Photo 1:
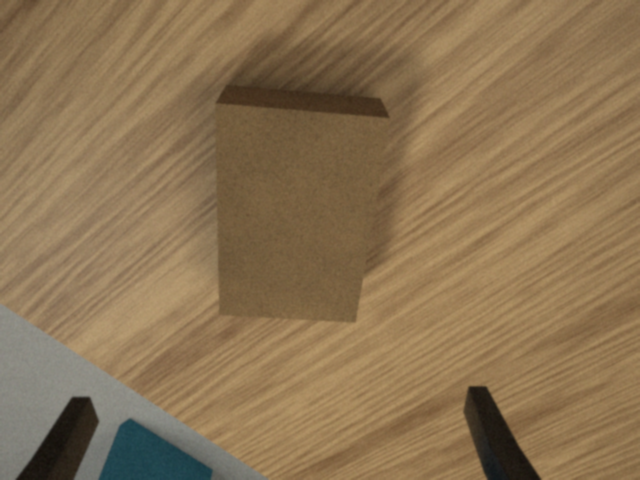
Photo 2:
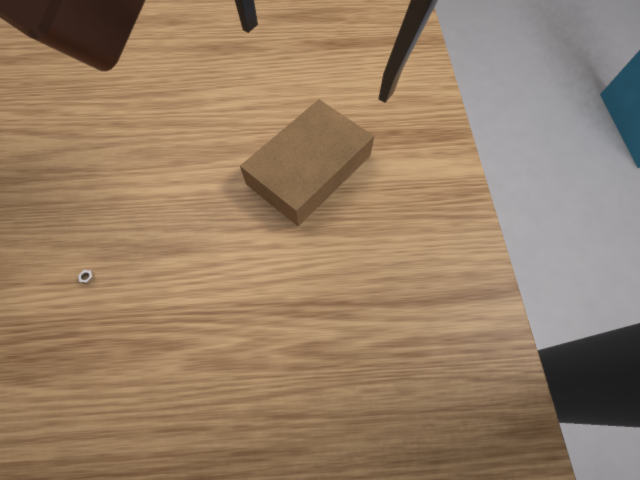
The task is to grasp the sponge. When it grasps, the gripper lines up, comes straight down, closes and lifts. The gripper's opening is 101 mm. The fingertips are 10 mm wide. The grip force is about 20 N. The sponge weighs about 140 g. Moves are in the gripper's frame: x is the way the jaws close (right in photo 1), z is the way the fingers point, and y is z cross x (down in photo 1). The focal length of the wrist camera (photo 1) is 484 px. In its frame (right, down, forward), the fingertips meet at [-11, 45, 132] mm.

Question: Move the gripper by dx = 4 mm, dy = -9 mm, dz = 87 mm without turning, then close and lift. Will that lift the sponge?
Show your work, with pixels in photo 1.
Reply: Open fingertips: [176, 223] and [418, 218]
Their height above the table: 25 mm
Way in: clear.
The fingers overlap it by 3 mm from their tips.
Width at the pads: 64 mm
Once gripped, the pads press on it about 5° from head-on.
Weight: about 140 g
Center of mass: [295, 212], 2 mm horizontally from the middle of where it's gripped
The pads can hold that.
Answer: Yes.

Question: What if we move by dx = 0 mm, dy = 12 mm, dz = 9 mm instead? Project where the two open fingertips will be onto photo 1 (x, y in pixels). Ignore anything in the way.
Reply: [115, 412] and [451, 403]

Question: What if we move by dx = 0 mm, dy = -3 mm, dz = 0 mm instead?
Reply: [92, 402] and [466, 392]
